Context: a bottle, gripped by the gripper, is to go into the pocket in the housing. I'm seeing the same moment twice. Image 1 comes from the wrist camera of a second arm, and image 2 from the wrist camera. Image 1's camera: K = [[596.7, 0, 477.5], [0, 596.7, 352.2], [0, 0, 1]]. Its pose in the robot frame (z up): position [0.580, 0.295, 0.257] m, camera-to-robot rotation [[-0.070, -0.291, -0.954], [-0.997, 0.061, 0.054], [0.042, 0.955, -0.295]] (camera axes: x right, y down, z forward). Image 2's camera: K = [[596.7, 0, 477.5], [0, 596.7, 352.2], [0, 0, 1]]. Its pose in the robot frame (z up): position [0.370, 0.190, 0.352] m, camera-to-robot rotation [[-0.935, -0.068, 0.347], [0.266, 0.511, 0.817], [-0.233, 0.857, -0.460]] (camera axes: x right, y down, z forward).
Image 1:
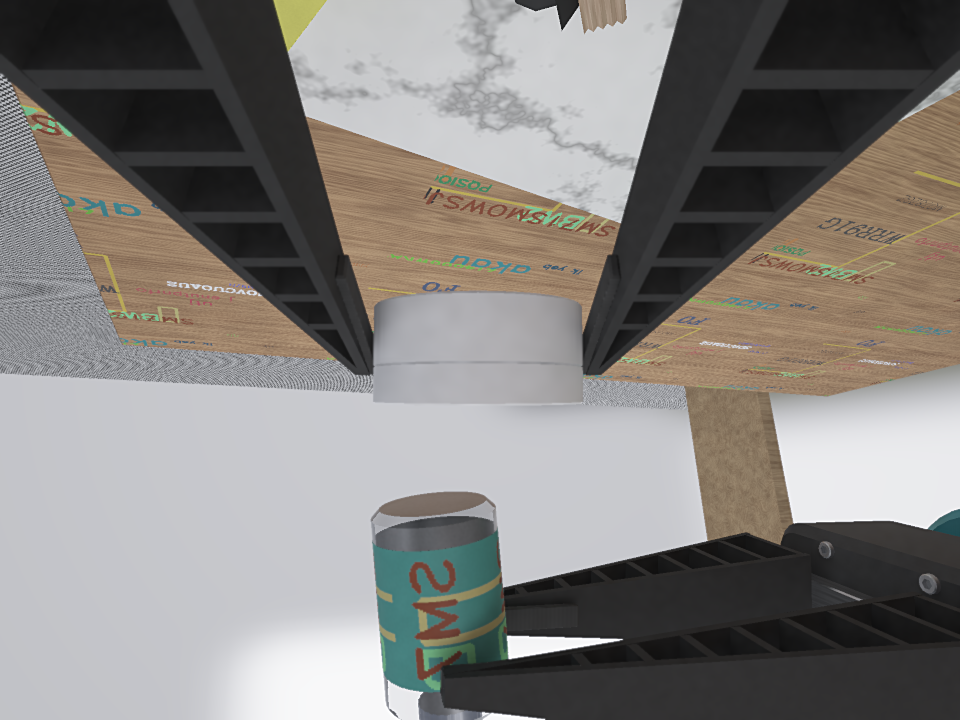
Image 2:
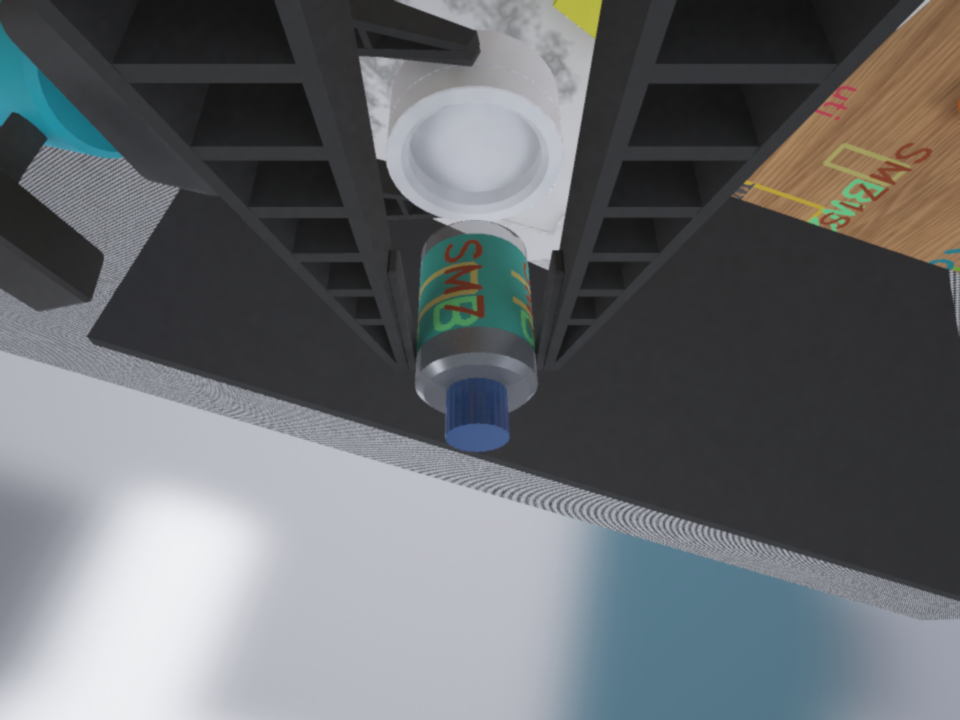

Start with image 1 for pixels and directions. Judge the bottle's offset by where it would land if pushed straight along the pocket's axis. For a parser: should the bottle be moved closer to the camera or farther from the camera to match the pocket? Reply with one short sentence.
It should be moved farther from the camera.
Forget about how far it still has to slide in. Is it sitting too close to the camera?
Yes
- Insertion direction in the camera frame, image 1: [0.00, -1.00, 0.06]
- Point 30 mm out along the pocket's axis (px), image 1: [478, 525]
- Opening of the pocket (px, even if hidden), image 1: [478, 403]
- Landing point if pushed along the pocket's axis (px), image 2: [474, 191]
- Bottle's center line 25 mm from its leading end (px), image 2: [475, 323]
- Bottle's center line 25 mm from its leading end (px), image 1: [441, 607]
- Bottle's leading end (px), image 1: [433, 503]
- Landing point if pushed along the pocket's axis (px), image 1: [433, 403]
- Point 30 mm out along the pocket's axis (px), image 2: [475, 245]
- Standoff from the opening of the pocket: 24.0 mm
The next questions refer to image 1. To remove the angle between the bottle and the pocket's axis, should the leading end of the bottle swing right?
Yes
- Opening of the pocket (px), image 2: [474, 163]
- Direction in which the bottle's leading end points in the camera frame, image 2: [-0.02, -0.83, 0.56]
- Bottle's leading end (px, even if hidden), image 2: [474, 253]
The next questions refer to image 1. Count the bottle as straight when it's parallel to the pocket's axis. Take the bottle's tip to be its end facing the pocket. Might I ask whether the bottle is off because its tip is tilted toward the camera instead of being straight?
Yes
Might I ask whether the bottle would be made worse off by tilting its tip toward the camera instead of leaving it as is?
Yes
